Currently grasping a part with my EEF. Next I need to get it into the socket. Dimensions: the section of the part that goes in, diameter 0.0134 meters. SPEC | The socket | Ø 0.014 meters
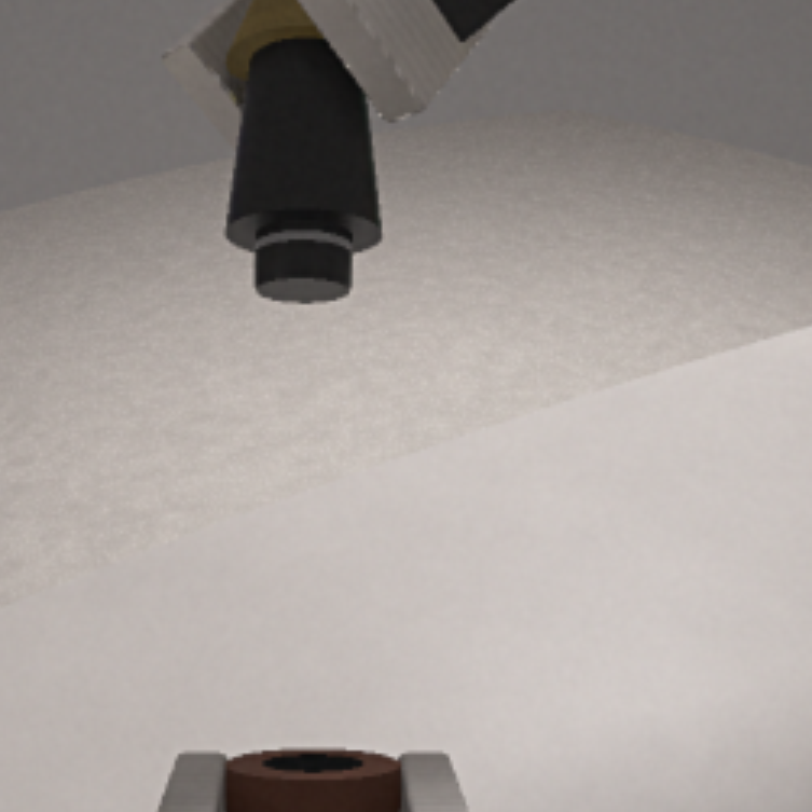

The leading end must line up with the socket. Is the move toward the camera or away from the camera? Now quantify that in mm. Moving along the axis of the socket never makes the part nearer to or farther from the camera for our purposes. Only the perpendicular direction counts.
Hard to tell from this view: somewhere between 8.0 mm toward and 3.0 mm away. I'd look again from closer, or from another side.
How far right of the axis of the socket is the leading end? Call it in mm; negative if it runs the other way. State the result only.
-1.4
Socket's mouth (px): (312, 762)
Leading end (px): (302, 291)
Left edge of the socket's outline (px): (261, 762)
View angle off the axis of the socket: 79.8°
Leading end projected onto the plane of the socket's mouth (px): (302, 760)
